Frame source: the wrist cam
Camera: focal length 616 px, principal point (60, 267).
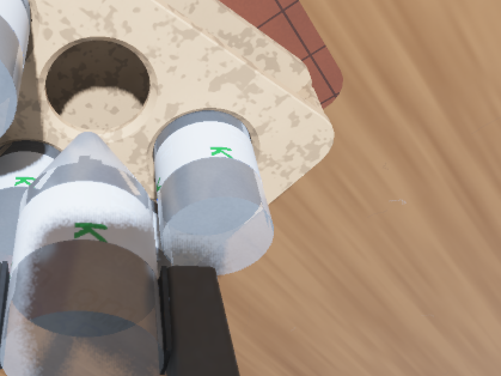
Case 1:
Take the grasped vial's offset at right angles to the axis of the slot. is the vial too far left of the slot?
yes

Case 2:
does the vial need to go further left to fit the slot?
no

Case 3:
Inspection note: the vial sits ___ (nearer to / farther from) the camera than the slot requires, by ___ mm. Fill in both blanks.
Nearer to, 2 mm

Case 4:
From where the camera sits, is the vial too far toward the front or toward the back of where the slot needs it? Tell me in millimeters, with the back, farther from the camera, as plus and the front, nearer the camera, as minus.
-2 mm
